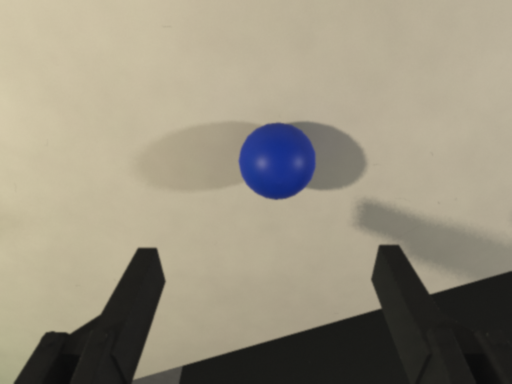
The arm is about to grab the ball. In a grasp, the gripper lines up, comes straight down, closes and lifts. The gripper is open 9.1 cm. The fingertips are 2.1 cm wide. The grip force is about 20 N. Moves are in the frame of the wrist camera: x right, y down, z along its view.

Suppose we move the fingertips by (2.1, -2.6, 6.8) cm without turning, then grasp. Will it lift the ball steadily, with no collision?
No.

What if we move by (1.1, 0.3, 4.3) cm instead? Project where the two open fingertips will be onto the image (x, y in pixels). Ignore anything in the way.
(202, 253) and (364, 251)

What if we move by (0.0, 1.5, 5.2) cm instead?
(187, 269) and (341, 268)

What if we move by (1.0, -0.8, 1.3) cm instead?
(190, 242) and (385, 240)

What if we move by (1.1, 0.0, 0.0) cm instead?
(187, 265) and (401, 263)
